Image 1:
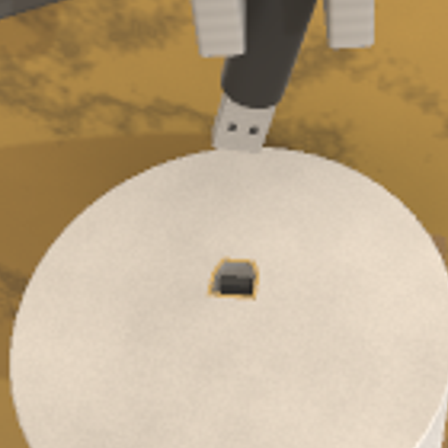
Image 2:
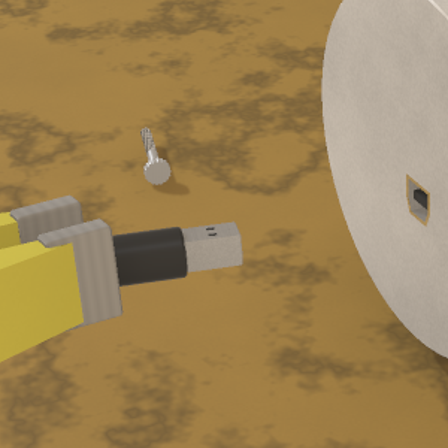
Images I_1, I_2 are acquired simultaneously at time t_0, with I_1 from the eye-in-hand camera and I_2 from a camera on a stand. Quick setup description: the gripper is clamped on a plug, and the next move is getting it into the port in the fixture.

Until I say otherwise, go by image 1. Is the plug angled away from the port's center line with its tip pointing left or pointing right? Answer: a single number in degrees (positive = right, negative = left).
-17

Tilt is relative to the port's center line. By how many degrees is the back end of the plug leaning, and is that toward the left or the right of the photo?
17°, toward the right.

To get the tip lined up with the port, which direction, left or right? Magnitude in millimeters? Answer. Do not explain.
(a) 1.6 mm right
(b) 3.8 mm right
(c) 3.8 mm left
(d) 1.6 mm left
c

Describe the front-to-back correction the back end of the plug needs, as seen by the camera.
Leaning away from the camera
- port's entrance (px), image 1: [235, 278]
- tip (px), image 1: [235, 135]
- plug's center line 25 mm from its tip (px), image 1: [270, 25]
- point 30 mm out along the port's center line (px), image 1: [220, 181]
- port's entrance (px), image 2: [418, 201]
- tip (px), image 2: [239, 244]
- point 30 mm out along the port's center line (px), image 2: [296, 236]
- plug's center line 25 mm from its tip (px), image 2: [123, 260]
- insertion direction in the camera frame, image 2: [0.91, -0.22, 0.36]
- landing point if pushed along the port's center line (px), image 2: [409, 196]
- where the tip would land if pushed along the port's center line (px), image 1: [253, 277]
